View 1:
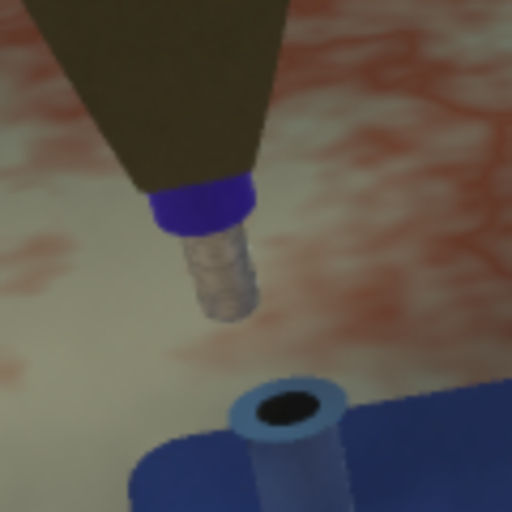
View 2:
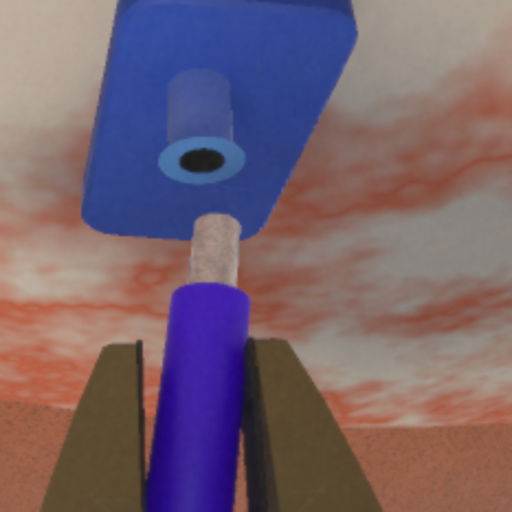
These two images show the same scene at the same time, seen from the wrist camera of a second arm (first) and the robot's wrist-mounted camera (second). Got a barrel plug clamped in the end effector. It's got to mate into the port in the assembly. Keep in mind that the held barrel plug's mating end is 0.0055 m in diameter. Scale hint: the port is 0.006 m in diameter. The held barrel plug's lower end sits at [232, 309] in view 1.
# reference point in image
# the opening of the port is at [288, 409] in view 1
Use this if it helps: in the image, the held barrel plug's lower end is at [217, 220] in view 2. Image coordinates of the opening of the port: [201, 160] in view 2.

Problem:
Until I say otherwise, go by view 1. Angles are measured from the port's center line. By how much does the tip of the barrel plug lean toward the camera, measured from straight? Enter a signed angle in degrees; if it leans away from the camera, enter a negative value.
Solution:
-7°

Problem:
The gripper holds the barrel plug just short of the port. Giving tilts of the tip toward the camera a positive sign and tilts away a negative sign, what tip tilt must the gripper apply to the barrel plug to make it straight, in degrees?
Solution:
+7°

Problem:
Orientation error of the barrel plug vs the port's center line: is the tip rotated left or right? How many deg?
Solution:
right, 2°

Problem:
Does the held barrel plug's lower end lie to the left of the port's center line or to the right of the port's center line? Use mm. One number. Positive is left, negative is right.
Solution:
3

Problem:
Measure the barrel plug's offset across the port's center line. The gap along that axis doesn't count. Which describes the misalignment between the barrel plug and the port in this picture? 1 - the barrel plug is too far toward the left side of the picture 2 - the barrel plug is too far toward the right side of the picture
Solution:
1

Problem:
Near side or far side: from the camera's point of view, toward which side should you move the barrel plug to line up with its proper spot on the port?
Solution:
Near side
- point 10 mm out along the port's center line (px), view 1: [269, 314]
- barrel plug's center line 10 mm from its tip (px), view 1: [207, 216]
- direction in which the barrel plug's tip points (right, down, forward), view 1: [0.07, 0.75, 0.66]
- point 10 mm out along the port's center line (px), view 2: [204, 228]
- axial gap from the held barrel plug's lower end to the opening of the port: 11 mm
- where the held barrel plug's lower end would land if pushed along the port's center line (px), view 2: [214, 148]
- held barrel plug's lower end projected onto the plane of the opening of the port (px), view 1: [253, 409]
